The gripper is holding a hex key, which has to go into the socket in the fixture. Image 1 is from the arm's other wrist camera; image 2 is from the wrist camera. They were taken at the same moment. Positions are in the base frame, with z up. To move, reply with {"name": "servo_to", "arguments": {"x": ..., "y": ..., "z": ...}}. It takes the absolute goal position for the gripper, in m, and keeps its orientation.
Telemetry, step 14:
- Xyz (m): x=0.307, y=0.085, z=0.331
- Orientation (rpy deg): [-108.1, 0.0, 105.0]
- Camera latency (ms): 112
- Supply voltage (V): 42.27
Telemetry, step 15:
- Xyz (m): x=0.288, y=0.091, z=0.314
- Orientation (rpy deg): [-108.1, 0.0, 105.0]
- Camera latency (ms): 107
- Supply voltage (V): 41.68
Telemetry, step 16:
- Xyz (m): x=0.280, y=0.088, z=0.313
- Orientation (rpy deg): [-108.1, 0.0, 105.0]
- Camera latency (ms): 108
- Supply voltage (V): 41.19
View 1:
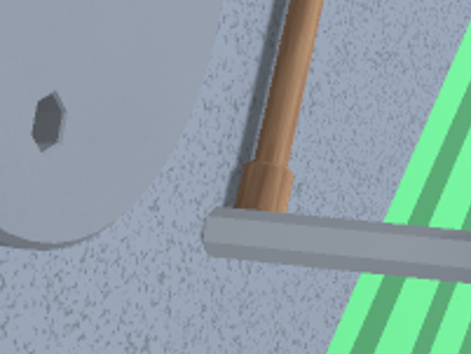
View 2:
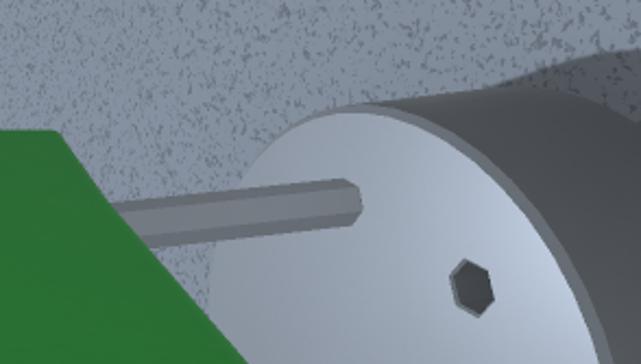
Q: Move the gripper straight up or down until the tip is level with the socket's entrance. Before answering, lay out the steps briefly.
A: Now at x=0.280, y=0.088, z=0.313
Move by x=0.000, y=0.000, z=-0.016
x: 0.280 + 0.000 = 0.280
y: 0.088 + 0.000 = 0.088
z: 0.313 - 0.016 = 0.297
So: {"name": "servo_to", "arguments": {"x": 0.280, "y": 0.088, "z": 0.297}}
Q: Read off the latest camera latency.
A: 108 ms
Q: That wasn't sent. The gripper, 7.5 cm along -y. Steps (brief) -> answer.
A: Now at x=0.280, y=0.088, z=0.313
Move by x=0.000, y=-0.075, z=0.000
x: 0.280 + 0.000 = 0.280
y: 0.088 - 0.075 = 0.013
z: 0.313 + 0.000 = 0.313
So: {"name": "servo_to", "arguments": {"x": 0.280, "y": 0.013, "z": 0.313}}
